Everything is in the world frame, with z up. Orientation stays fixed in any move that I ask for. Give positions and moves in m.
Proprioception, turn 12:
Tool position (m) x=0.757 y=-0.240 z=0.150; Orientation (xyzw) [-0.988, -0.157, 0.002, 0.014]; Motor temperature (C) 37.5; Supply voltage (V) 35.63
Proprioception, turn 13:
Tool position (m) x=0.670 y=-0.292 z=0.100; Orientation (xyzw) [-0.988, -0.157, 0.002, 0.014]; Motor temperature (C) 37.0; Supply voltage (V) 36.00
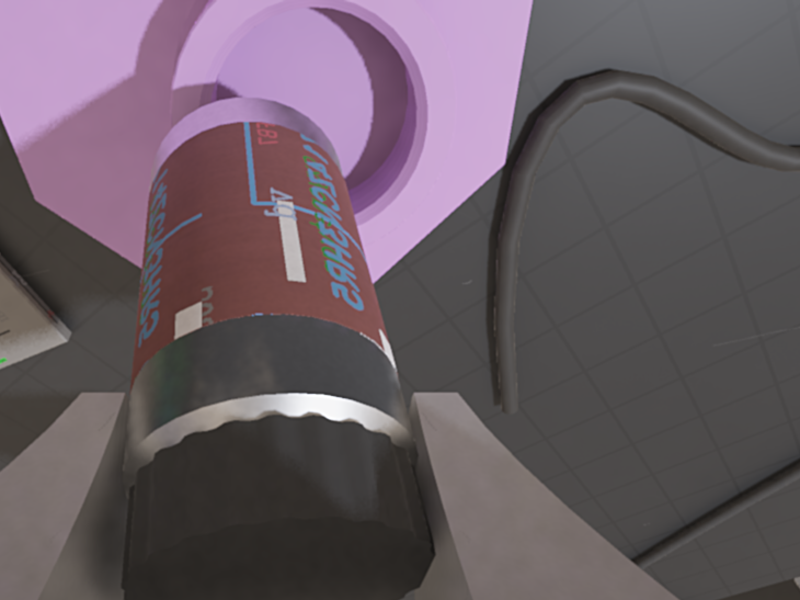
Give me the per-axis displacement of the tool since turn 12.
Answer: x=-0.087 y=-0.052 z=-0.050

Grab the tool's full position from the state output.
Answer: x=0.670 y=-0.292 z=0.100
